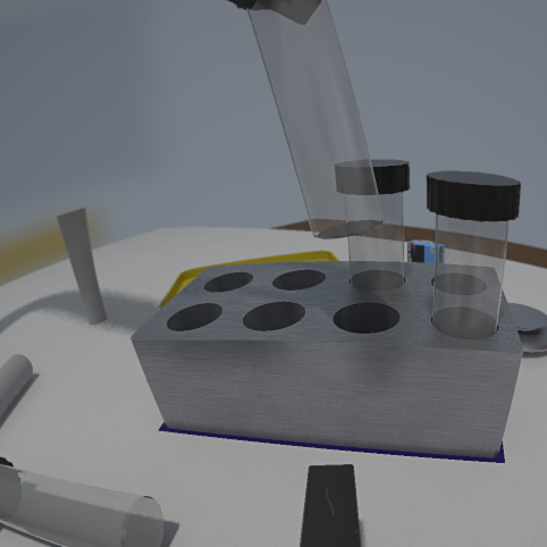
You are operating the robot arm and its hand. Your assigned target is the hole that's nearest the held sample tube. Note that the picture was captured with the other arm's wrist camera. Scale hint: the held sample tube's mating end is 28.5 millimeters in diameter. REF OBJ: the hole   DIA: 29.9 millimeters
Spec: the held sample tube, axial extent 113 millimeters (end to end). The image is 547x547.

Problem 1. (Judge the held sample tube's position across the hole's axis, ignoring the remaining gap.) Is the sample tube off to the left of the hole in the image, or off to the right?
It's off to the left.
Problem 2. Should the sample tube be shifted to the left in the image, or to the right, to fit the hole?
It should be shifted to the right.
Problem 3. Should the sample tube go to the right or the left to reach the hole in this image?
The right
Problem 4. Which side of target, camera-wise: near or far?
Near.
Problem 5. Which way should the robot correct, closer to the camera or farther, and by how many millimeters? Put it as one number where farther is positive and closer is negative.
+2.6 mm
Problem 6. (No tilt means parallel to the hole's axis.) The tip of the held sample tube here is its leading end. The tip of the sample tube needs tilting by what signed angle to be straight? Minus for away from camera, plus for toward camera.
-2°
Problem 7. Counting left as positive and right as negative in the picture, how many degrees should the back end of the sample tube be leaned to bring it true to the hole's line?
-9°
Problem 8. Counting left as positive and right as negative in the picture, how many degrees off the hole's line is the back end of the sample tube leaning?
9°
